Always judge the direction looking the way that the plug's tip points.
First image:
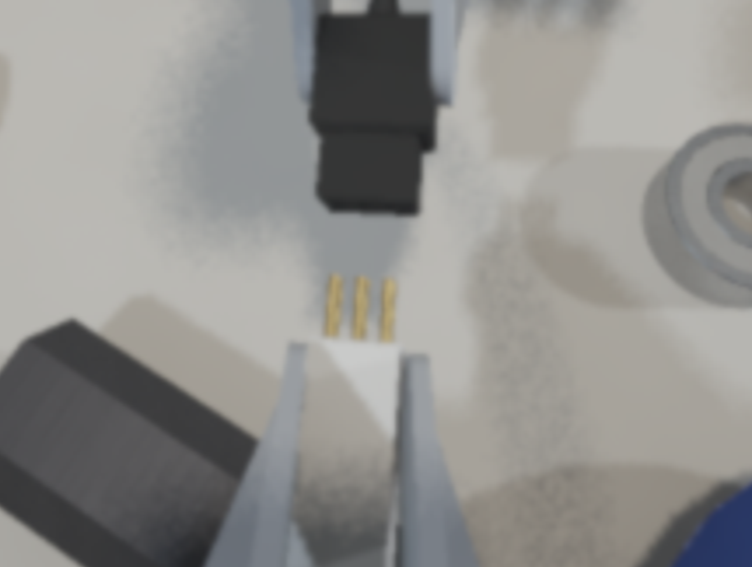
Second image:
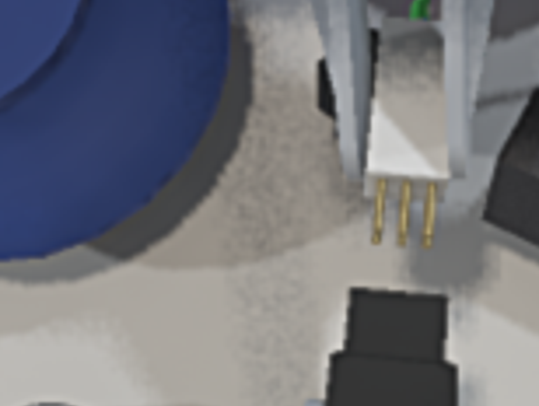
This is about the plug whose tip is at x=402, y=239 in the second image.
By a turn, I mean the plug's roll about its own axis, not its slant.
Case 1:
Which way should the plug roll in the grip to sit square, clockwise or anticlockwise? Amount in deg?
Clockwise, 11°

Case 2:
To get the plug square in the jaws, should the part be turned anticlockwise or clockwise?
Clockwise
